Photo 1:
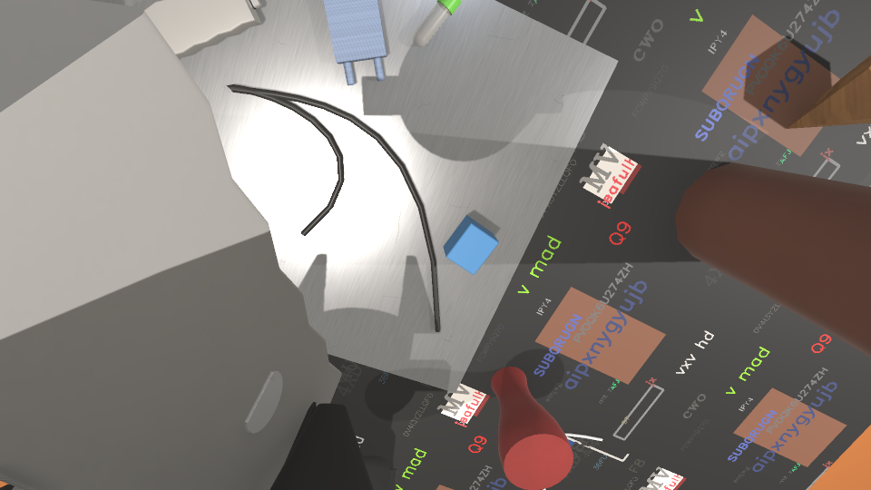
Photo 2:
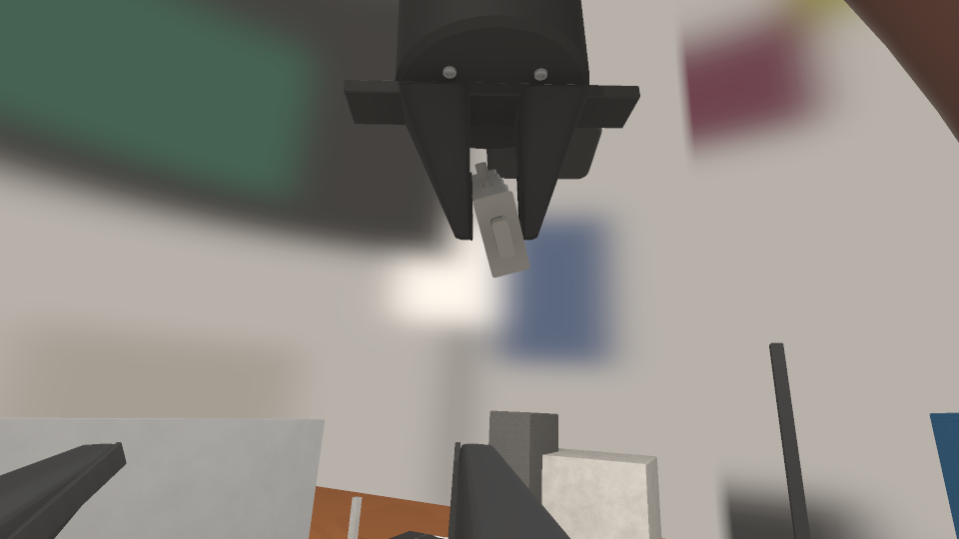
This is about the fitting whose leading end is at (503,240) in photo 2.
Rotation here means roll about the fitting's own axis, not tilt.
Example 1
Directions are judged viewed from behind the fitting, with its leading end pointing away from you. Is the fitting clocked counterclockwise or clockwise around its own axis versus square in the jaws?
clockwise
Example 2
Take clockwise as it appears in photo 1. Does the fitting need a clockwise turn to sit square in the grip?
no
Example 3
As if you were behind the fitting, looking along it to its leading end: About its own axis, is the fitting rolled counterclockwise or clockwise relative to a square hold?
clockwise
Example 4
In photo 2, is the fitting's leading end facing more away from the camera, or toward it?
toward
